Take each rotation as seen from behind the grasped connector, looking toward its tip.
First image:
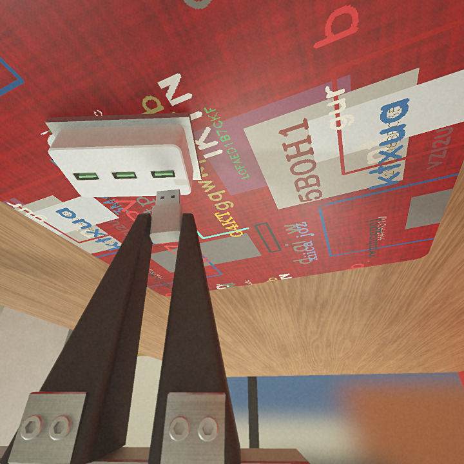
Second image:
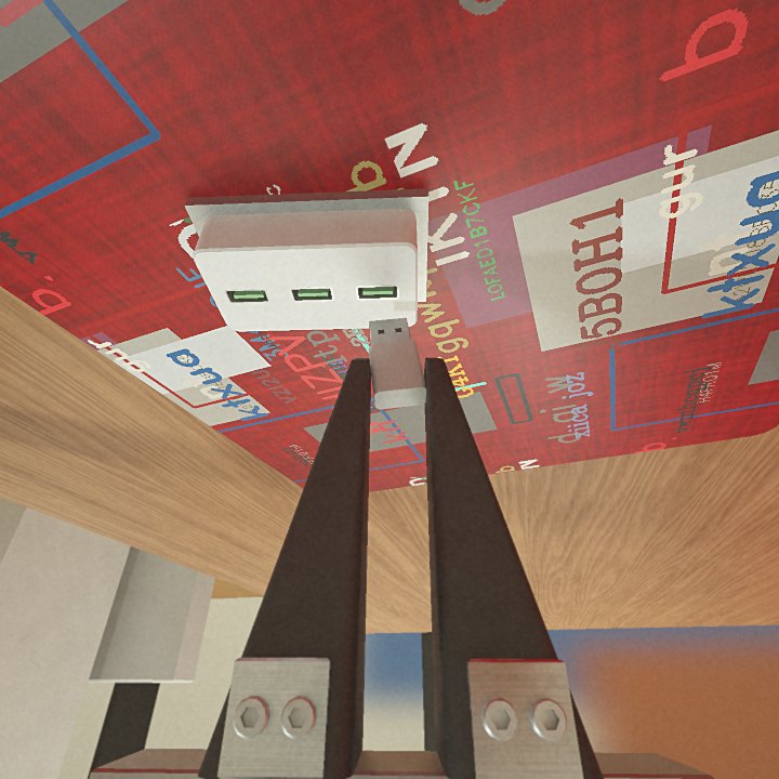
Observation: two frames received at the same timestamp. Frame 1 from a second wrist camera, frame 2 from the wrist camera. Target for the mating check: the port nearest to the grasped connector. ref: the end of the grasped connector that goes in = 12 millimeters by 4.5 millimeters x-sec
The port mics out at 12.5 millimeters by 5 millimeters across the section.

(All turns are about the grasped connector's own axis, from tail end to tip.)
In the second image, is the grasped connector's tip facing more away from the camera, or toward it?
away
